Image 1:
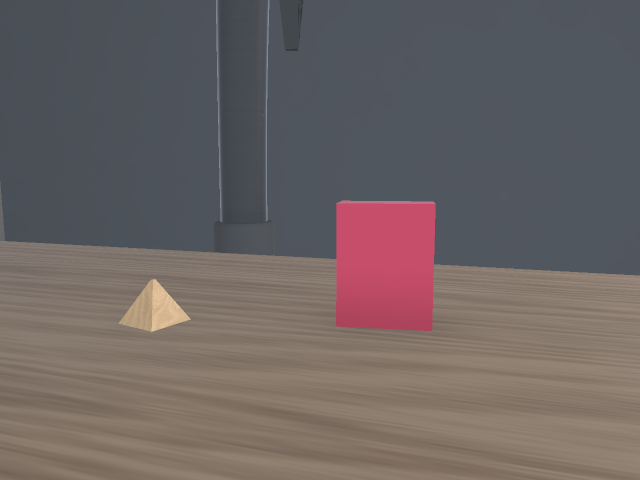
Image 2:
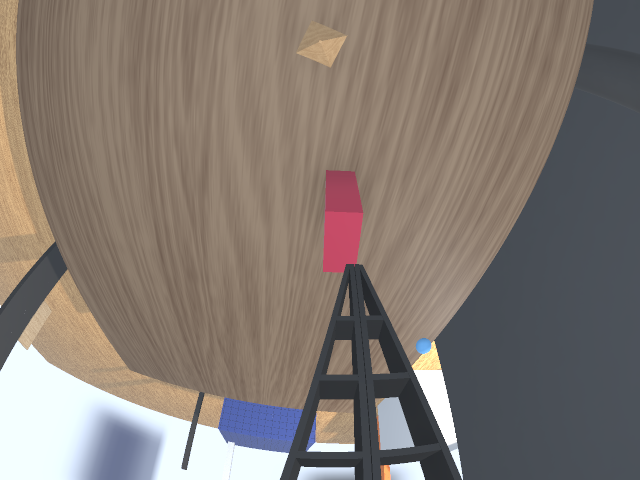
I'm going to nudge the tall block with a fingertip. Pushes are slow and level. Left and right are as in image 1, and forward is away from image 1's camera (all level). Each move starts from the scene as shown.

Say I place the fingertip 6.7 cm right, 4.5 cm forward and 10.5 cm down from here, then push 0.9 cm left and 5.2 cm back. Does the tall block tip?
Yes

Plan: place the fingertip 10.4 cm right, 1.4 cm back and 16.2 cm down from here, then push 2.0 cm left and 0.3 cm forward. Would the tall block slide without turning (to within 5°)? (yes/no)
yes

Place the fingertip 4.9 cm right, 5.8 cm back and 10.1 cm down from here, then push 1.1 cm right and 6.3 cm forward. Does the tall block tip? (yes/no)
yes

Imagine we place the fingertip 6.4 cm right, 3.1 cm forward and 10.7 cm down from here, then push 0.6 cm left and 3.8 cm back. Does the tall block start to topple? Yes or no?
Yes
